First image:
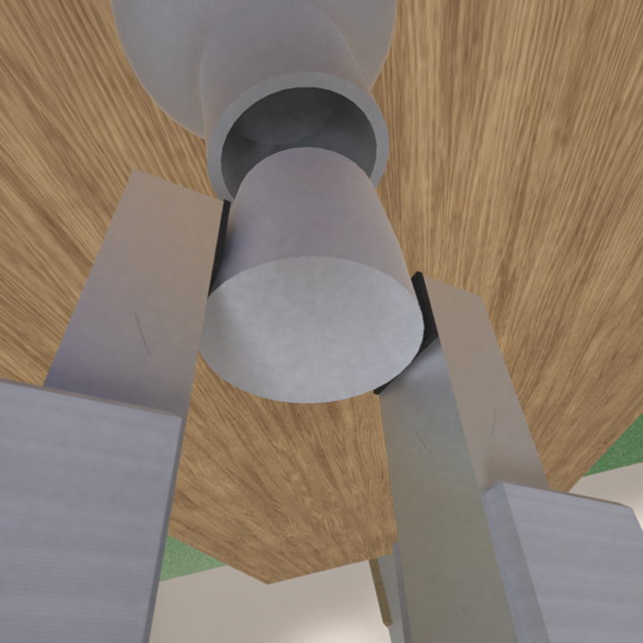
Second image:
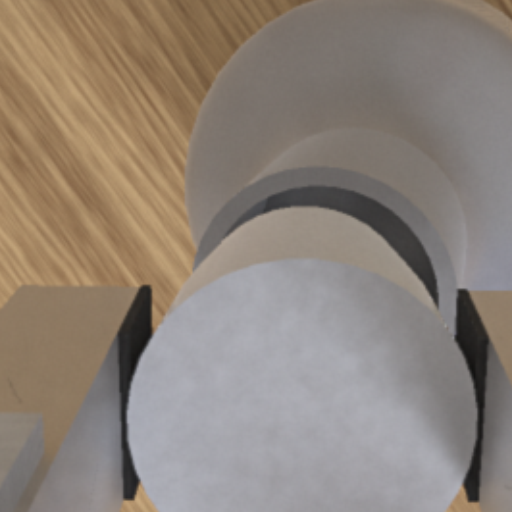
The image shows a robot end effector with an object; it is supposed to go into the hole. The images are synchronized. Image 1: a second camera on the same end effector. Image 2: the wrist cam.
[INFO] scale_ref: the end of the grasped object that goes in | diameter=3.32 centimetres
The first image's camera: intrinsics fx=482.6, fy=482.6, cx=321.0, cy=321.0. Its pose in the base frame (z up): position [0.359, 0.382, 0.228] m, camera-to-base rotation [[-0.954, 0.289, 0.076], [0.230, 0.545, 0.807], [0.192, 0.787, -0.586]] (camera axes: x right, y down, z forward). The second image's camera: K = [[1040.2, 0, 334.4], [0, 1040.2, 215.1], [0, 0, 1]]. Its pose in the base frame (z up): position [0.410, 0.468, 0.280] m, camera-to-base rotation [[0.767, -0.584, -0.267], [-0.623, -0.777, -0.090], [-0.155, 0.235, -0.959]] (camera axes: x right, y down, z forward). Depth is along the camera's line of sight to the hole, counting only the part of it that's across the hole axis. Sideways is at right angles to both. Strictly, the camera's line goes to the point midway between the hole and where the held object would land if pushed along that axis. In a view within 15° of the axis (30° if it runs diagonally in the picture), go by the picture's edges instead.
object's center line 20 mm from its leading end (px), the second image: (303, 371)
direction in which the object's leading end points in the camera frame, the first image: [-0.04, -0.75, 0.66]
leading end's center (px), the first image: (306, 213)
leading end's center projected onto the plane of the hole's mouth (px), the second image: (320, 282)
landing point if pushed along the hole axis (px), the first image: (296, 174)
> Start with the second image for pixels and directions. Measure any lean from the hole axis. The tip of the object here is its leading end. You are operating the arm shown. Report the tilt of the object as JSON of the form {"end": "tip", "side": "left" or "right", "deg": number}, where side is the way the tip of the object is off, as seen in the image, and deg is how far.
{"end": "tip", "side": "left", "deg": 9}
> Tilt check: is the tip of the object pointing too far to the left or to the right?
left
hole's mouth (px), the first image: (300, 164)
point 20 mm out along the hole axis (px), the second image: (295, 349)
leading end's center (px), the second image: (304, 311)
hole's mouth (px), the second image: (322, 299)
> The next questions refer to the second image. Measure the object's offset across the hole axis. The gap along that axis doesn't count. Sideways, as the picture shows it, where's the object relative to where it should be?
Too far left
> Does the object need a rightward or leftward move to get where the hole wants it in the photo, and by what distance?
Rightward, 1.3 mm
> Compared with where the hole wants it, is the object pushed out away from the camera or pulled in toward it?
Pulled in
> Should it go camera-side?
No.
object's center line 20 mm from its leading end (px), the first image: (308, 281)
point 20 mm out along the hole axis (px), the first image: (318, 227)
